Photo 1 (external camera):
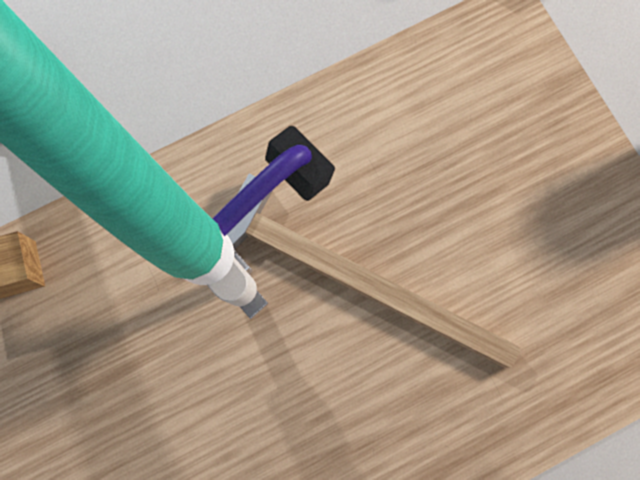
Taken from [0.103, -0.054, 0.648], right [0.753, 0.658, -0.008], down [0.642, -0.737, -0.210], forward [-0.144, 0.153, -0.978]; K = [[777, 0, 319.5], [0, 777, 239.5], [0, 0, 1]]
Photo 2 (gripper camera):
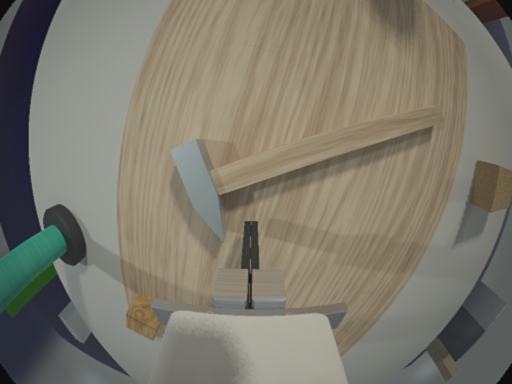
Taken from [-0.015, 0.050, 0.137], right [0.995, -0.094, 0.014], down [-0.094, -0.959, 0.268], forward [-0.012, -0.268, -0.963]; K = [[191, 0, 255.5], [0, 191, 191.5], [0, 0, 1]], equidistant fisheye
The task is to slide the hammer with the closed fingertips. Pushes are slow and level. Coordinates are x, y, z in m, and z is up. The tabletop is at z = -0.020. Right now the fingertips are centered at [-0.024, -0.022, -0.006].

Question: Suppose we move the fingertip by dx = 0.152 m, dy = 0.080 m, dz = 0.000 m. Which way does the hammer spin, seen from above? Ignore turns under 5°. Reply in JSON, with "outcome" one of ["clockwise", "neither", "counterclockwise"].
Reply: {"outcome": "neither"}

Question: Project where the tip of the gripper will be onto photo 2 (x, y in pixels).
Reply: [405, 129]

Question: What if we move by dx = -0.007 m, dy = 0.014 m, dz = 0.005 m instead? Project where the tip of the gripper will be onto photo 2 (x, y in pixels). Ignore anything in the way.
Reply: [240, 218]
